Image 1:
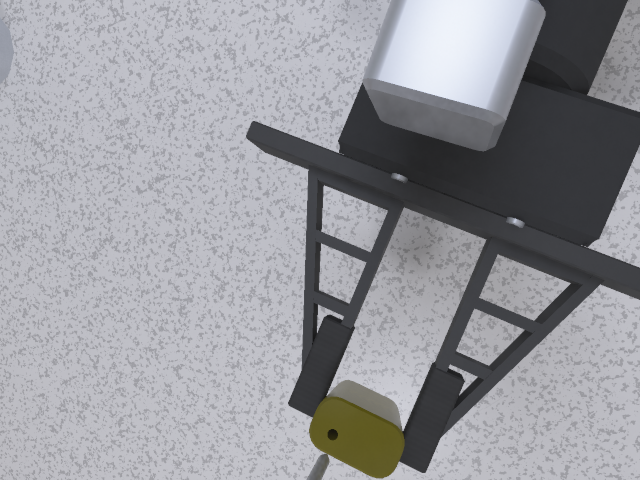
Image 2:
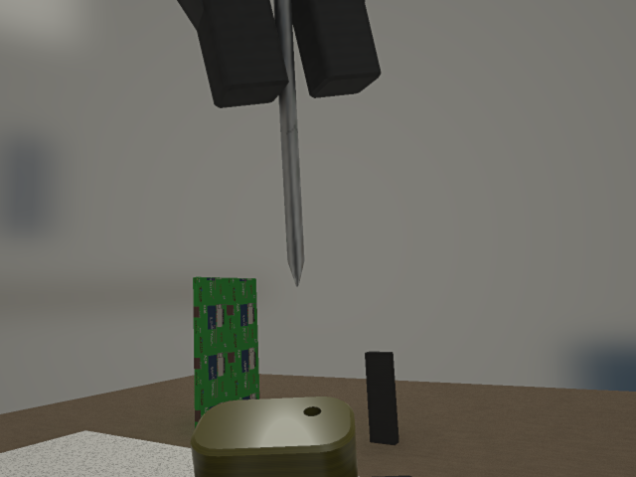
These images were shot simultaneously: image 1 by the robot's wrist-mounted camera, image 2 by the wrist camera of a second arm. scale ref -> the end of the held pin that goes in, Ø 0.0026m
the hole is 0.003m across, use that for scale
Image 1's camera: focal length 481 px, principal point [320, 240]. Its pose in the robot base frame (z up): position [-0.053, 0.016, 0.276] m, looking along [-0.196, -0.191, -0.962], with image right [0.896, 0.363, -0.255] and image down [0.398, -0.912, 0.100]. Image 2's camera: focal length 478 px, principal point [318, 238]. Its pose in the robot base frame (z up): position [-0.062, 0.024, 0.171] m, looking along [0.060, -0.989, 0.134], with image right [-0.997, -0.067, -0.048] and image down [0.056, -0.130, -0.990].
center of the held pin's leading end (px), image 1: [326, 454]
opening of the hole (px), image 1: [332, 434]
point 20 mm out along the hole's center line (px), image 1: [323, 452]
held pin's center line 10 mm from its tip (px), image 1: [318, 470]
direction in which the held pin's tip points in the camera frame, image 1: [0.18, 0.10, 0.98]
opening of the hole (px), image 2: [312, 411]
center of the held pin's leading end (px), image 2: [297, 286]
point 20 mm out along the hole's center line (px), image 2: [303, 293]
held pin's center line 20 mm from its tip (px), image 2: [290, 155]
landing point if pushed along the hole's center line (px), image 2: [306, 412]
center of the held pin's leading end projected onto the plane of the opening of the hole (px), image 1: [335, 435]

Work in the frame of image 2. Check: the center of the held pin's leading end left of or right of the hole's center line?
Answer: left

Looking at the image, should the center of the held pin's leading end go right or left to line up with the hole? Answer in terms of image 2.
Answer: right

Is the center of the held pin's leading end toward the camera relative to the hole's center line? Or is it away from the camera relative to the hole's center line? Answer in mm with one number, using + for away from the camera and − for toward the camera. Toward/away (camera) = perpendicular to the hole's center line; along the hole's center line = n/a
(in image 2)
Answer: -0.1

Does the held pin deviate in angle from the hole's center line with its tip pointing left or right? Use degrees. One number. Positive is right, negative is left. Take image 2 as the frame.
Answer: -1.2

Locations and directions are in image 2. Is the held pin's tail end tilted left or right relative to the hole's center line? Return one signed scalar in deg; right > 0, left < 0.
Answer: 1.2

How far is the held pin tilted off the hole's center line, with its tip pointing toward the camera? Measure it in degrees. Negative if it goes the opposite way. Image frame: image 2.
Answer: 5.9

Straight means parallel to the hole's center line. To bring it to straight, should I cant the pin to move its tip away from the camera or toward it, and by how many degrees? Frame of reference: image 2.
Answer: Tip away from the camera, 5.9°
